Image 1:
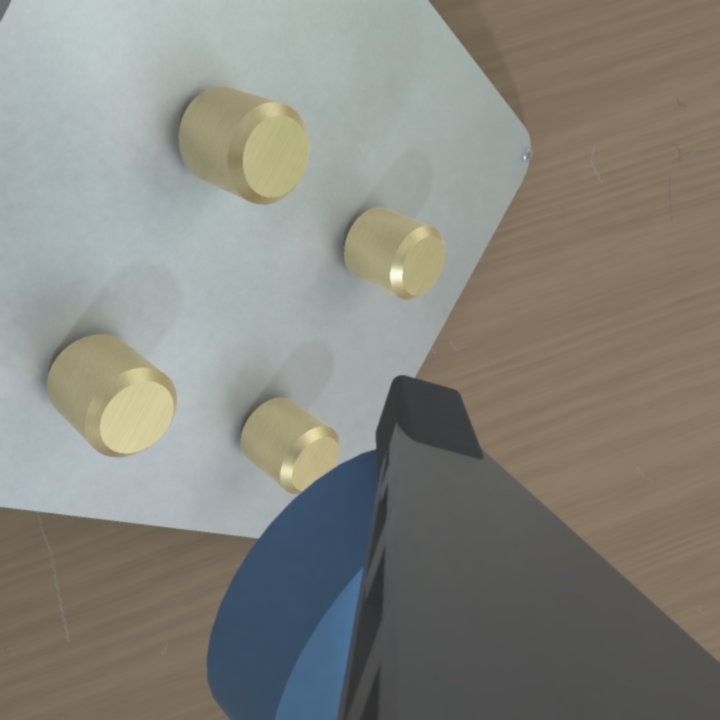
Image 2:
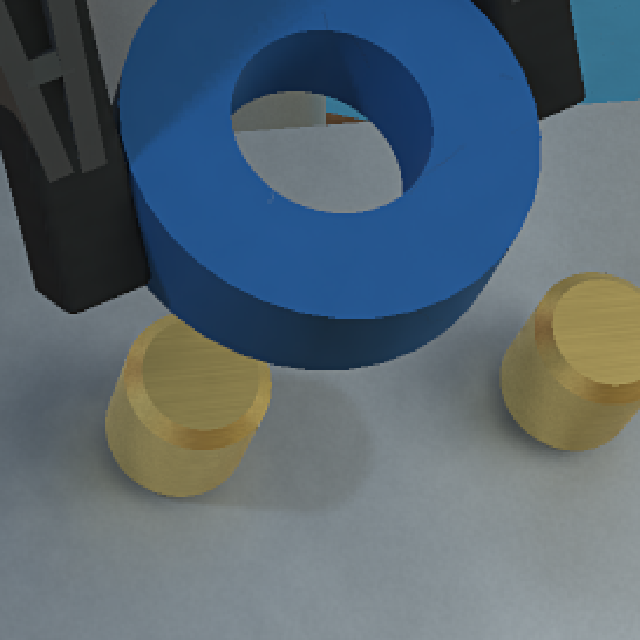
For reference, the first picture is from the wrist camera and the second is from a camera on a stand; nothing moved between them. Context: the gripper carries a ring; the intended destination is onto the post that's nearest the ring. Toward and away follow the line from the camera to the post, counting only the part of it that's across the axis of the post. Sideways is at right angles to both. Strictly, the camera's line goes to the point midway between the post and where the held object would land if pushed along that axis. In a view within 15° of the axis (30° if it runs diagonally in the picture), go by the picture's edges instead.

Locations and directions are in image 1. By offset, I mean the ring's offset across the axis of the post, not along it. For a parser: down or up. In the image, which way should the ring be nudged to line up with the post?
down
